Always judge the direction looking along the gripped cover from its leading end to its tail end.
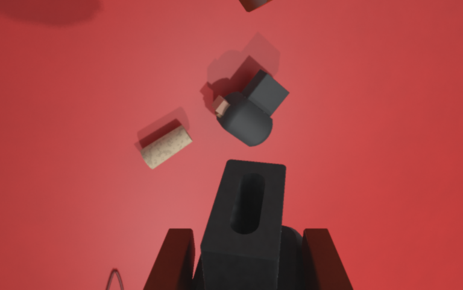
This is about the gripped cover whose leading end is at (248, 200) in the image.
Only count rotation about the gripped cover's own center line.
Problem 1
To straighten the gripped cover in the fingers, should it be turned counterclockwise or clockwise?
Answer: counterclockwise

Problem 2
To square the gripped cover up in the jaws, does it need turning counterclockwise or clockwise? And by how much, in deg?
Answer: 9° counterclockwise
